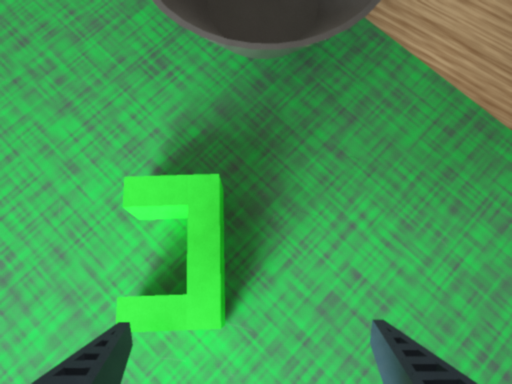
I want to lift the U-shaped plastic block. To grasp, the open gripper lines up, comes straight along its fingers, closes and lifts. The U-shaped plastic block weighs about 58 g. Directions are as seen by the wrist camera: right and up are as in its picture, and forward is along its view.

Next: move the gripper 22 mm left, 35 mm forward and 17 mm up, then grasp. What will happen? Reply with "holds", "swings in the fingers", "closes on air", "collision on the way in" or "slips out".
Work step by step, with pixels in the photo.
Open fingertips: (107, 271) and (303, 269)
Their height above the table: 25 mm
Way in: clear.
The fingers overlap it by 10 mm from their tips.
Width at the pads: 20 mm
Once gripped, the pads press on it head-on.
Weight: about 58 g
Center of mass: (185, 252)
The pads can hold that.
Answer: holds

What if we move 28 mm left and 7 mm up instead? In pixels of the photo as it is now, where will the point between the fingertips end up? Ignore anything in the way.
(180, 313)

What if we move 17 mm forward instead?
(252, 318)

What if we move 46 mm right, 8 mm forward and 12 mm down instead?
(363, 354)
